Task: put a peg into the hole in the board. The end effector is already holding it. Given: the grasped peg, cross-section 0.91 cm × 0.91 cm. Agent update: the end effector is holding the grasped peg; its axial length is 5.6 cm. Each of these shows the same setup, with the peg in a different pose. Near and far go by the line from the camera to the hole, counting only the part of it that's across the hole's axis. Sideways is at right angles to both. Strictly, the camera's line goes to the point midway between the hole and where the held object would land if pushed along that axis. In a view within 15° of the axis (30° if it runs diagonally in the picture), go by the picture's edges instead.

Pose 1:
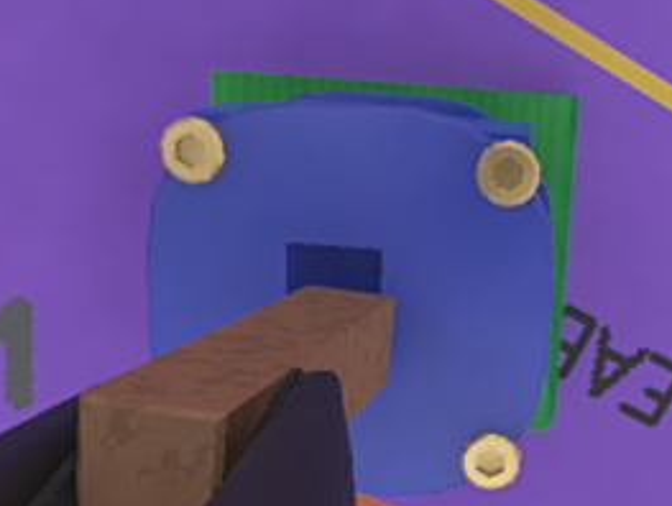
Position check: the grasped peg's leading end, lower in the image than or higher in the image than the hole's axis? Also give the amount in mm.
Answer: lower, 3.9 mm

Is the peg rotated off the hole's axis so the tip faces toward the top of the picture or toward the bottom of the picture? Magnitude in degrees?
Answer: down, 4°

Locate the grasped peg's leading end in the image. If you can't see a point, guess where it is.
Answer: (348, 333)

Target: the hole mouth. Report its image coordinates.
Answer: (333, 293)

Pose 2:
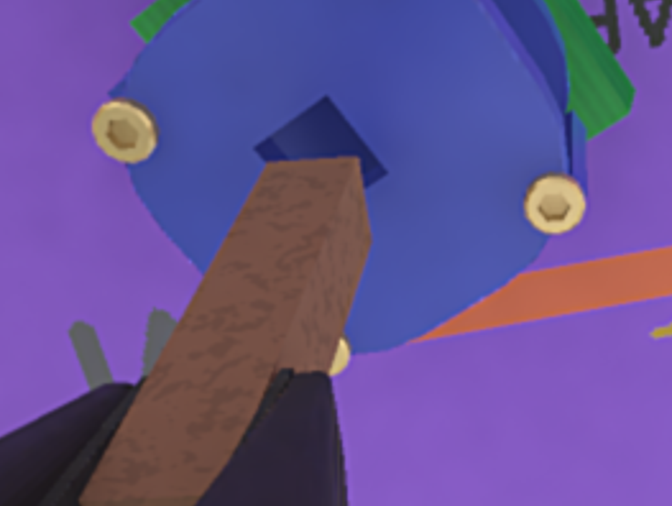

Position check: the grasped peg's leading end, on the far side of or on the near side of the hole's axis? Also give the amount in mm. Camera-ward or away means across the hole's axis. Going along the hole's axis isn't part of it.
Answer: far side, 0.9 mm

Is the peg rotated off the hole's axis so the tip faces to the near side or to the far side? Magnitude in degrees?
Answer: 0°

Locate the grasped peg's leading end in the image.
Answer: (321, 200)

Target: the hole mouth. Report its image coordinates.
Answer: (321, 160)
